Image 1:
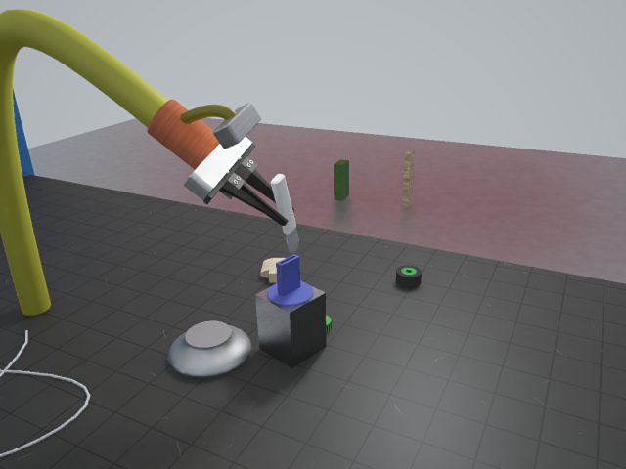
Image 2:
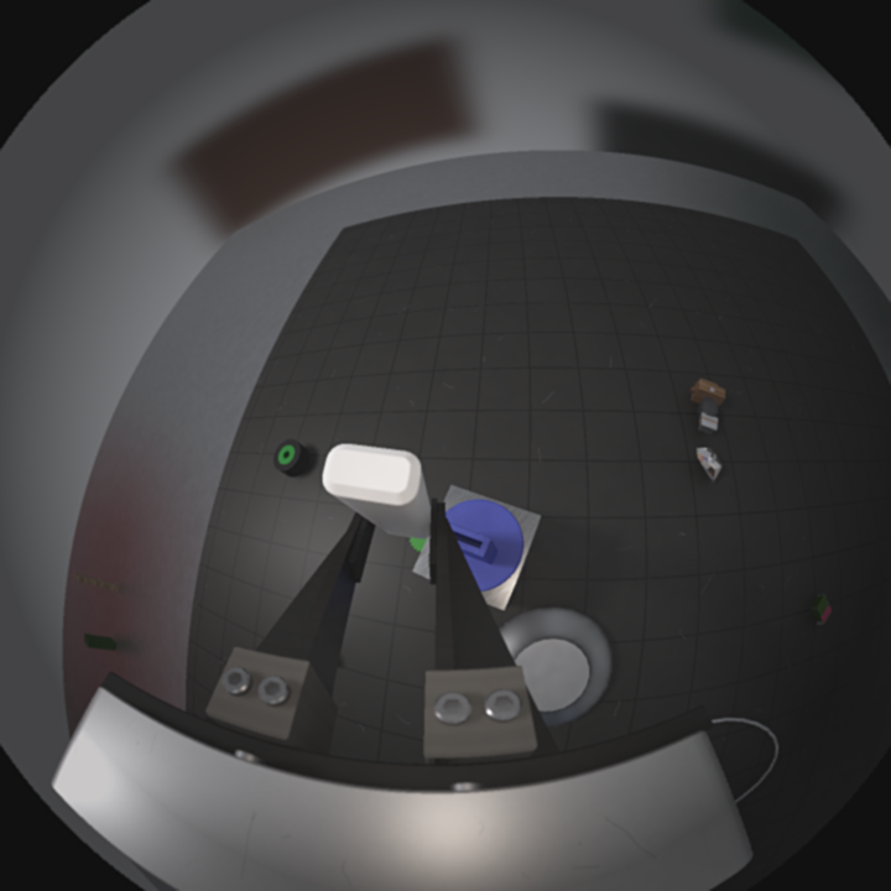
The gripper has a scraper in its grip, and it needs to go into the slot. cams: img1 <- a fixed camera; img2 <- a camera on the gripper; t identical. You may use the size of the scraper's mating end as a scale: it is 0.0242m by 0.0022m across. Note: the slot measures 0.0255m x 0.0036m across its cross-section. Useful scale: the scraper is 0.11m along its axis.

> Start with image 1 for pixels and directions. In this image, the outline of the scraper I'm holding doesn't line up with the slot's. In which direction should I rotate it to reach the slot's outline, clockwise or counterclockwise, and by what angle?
Clockwise, 16.0°.

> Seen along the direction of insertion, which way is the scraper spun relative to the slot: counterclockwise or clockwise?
It's spun counterclockwise.

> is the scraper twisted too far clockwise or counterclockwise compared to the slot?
counterclockwise

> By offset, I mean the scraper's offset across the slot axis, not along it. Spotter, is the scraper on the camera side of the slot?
No

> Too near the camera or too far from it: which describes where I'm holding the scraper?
Too far from it.

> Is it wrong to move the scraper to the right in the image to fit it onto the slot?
Yes

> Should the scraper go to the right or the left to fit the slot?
It should go to the left.

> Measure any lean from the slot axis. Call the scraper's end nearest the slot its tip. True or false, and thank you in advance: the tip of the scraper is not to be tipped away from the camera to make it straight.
True

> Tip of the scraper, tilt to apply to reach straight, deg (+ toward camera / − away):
10.2°

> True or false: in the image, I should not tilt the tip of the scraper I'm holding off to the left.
False

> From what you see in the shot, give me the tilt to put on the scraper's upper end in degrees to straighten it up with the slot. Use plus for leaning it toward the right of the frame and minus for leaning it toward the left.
9.5°

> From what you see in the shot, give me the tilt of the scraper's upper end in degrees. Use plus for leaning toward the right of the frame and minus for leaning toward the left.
-9.5°

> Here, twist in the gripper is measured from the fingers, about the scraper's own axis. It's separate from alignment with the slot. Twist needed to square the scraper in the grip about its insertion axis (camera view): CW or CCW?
CCW

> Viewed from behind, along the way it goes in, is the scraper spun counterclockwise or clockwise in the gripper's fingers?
clockwise
